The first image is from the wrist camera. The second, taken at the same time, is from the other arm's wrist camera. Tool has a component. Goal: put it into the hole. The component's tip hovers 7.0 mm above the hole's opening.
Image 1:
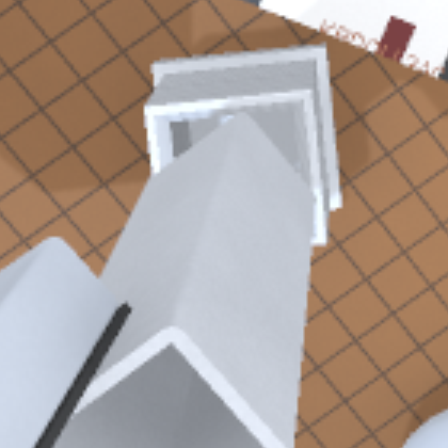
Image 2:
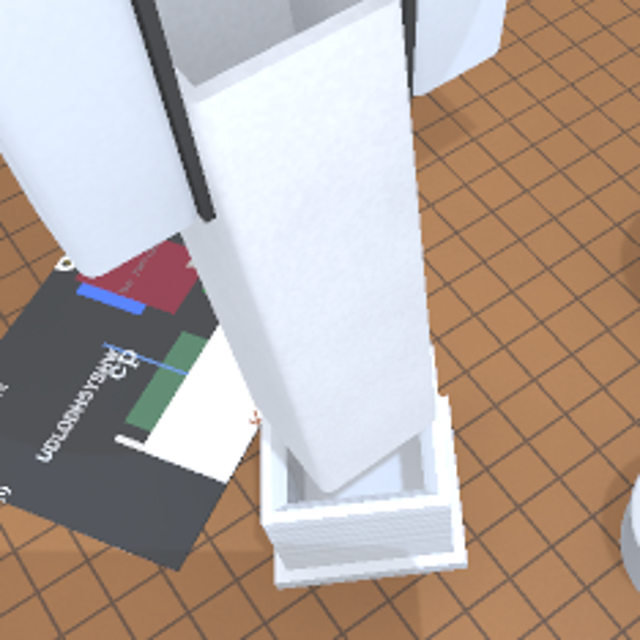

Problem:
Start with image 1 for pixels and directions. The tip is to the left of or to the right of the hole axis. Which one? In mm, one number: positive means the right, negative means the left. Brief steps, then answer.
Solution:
Tip at [232, 191], hole at [237, 177]
Gap along the axis ≈ 7.0 mm
Pushed straight in, it lands at [237, 176]
Its miss has a component of 0.3 px to the left
Scale that way ≈ 6.03 px/mm
Offset = 0.3 / 6.03 = 0.0 mm
Answer: 0.0

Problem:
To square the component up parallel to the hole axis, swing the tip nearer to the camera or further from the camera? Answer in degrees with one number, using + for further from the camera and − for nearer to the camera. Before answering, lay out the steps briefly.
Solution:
If it were straight, the component would be seen about 21° from end-on
It's seen about 21° from end-on
Its rear end leans 21 - 21 = 0°
Answer: 0

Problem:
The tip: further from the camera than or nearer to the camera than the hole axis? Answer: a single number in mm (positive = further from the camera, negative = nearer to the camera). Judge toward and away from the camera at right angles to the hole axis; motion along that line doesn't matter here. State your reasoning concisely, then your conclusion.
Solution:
Image 1: tip at [232, 191], hole at [237, 177]
Image 2: tip at [344, 407], hole at [351, 429]
Let g be the gap along the axis, d the offset away from image 1's camera, and s the offset to the right in image 1
s ≈ 0.0 mm
In image 1 it looks 2.3 mm out along the axis: 0.35 g + 0.93 d = 2.3
In image 2 it looks 3.3 mm out along the axis: 0.47 g - 0.46 d + 0.76 s = 3.3
Solving: g = 6.9 mm, d = -0.1 mm
Answer: -0.1

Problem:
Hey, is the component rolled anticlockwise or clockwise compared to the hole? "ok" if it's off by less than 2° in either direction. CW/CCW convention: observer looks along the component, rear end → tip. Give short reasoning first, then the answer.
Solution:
Across its tip, its midline runs from [193, 145] to [270, 237]
Matched to the hole, that would run from [226, 132] to [239, 250]
So it's rolled about 32° anticlockwise
Answer: anticlockwise
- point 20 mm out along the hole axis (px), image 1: [223, 224]
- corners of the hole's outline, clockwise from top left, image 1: [167, 125], [292, 112], [304, 228], [181, 242]
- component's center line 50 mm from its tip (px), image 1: [188, 344]
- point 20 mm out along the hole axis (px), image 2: [333, 361]
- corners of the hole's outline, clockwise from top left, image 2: [282, 378], [412, 365], [424, 483], [284, 498]
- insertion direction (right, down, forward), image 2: [0.00, 0.48, 0.88]
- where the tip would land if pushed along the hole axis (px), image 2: [350, 429]
